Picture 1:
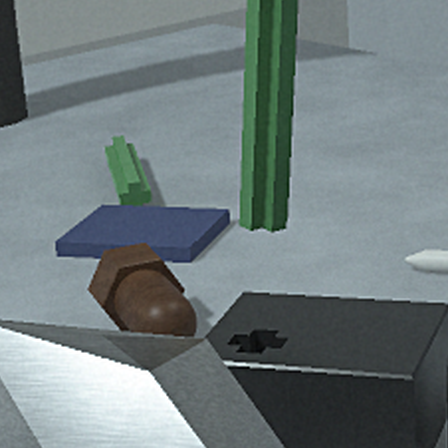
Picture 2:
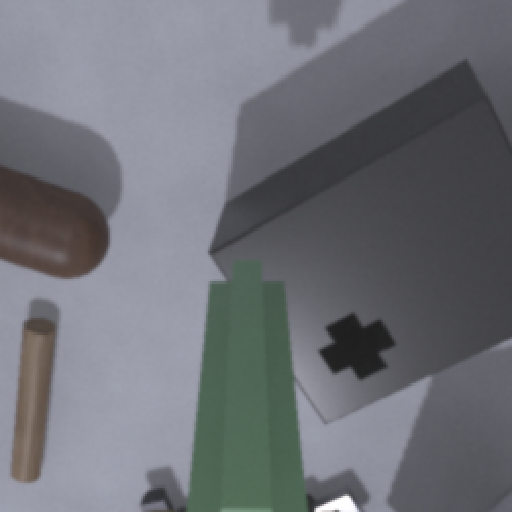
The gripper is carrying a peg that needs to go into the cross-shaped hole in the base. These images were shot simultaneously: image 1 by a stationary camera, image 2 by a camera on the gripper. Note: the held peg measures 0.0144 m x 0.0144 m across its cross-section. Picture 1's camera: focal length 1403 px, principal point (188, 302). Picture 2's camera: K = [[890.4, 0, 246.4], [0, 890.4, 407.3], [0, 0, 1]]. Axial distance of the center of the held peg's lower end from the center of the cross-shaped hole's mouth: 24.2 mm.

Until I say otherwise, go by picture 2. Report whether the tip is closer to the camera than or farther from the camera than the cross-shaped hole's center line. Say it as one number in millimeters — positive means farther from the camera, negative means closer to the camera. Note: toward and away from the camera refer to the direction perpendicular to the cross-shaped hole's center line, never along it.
-22.4
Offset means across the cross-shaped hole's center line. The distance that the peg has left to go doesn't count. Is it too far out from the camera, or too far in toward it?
Too far in toward the camera, 22.4 mm.
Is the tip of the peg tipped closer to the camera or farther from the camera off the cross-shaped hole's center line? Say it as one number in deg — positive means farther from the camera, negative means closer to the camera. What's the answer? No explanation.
+3.7
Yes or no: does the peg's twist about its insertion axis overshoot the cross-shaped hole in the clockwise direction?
Yes
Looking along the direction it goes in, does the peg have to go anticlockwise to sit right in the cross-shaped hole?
Yes
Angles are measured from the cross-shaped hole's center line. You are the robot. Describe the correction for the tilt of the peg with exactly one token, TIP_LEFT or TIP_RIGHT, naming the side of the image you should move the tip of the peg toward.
TIP_RIGHT
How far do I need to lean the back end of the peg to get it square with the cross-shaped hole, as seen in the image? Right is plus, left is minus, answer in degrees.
-5.3°
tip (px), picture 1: (263, 223)
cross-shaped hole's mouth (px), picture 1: (257, 341)
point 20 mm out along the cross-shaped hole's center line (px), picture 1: (252, 276)
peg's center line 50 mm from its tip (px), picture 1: (270, 60)
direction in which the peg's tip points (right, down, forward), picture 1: [-0.02, 0.91, 0.41]
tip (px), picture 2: (246, 295)
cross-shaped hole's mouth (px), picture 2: (356, 347)
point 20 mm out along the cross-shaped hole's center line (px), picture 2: (357, 392)
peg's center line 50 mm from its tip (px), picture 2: (246, 421)
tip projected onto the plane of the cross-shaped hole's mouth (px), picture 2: (257, 248)
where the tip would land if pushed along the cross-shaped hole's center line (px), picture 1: (268, 297)
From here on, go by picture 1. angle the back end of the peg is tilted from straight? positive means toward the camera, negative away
+2.2°
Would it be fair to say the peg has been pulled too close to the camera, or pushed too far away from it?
pushed
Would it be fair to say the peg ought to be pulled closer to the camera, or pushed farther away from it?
pulled
